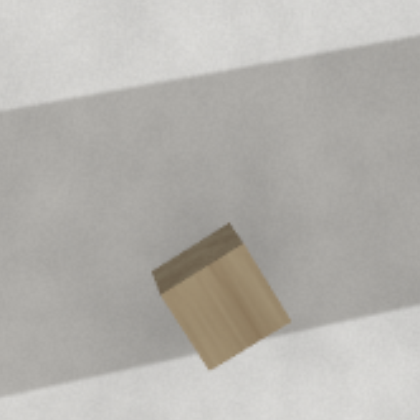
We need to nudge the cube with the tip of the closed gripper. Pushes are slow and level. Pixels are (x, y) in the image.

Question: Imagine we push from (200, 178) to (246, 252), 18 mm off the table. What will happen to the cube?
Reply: It slides, and turns clockwise by about 30° (seen from above).
